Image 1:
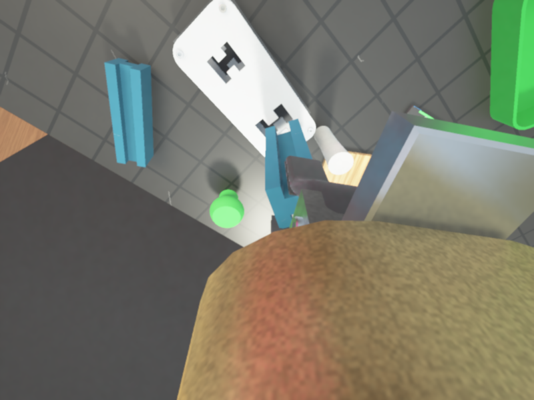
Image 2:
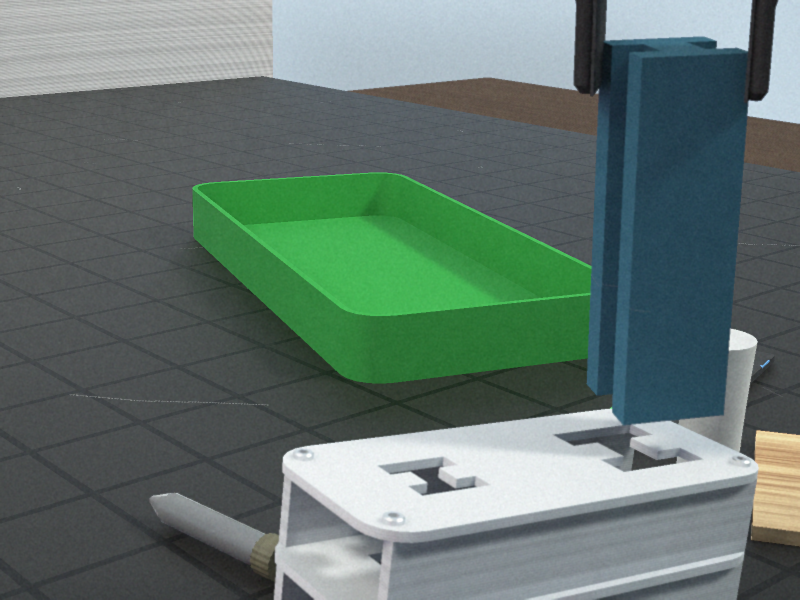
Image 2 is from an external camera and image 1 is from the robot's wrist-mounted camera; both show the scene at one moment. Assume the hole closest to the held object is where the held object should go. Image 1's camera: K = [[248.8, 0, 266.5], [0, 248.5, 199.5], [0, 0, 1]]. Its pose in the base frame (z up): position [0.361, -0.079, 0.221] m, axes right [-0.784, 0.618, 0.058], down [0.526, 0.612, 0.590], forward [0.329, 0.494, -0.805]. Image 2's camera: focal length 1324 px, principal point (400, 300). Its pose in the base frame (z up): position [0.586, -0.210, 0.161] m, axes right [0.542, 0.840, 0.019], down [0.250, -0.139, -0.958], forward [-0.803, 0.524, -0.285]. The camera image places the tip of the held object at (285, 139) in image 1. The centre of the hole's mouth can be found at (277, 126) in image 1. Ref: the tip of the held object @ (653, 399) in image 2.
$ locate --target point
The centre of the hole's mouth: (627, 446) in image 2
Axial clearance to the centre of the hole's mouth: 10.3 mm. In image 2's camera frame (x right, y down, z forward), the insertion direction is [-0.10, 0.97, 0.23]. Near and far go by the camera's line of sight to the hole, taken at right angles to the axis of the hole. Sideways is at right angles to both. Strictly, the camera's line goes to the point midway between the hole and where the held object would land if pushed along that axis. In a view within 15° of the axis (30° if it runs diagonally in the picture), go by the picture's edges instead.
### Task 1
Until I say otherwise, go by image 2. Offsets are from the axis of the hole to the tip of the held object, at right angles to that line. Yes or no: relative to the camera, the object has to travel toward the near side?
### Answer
Yes
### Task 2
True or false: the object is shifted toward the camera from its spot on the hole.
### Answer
False
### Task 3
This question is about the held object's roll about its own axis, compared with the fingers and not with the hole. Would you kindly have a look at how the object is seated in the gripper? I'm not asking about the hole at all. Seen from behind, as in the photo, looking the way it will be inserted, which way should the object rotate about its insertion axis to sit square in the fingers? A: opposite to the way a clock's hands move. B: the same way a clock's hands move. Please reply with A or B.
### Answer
B
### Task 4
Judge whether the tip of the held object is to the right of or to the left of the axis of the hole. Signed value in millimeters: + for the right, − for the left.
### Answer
+4
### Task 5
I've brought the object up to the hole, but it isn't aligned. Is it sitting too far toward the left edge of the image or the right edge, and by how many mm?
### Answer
The right edge, 4 mm
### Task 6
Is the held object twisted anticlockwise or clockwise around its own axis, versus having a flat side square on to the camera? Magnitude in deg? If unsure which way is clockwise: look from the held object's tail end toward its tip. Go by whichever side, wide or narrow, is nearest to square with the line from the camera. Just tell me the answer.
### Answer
anticlockwise, 23.6°
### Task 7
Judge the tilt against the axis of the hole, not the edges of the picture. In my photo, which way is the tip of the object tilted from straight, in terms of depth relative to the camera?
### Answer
Away from the camera
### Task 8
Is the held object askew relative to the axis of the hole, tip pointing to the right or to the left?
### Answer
right
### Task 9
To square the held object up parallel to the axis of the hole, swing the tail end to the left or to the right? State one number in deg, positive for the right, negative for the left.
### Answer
+4.7
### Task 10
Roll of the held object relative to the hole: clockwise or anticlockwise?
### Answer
clockwise
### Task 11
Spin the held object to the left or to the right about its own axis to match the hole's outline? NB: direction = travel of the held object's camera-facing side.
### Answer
right
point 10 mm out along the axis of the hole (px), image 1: (279, 133)
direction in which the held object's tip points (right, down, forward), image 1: [-0.01, -0.57, 0.82]
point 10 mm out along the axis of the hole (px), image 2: (633, 403)
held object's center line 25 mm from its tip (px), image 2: (659, 292)
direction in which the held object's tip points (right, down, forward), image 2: [0.01, 0.94, 0.33]
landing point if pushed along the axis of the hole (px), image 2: (646, 442)
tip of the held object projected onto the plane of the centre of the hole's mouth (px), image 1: (283, 132)
